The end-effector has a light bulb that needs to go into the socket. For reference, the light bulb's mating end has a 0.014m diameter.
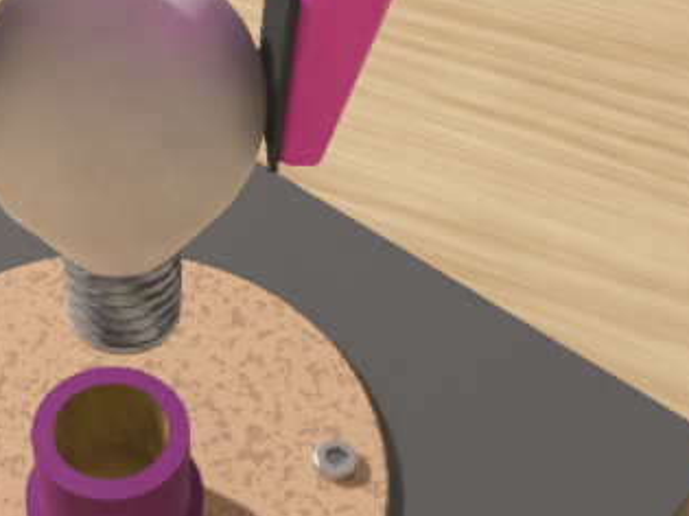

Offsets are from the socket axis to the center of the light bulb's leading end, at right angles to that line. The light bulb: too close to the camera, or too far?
Too far
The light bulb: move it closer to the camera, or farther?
Closer
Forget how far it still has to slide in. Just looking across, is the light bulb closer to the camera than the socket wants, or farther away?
farther away
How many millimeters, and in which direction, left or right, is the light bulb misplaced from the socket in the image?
2 mm, right
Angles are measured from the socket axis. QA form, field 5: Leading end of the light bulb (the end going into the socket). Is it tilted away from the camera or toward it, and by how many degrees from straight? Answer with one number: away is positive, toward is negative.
-2°
